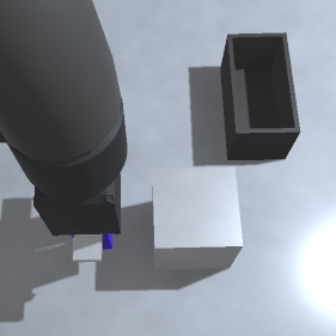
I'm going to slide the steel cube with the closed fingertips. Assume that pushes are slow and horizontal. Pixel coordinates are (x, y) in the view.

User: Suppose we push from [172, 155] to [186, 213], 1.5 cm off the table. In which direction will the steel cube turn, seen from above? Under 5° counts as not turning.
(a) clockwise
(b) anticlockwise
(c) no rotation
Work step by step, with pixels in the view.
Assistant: In the view, it goes mostly down.
The center of mass is at [192, 220]. Projected to the push's height, it's at [191, 227].
The push's line passes through the center of mass.
Pushing down, through the center of mass, slides it with almost no turn.
Answer: c
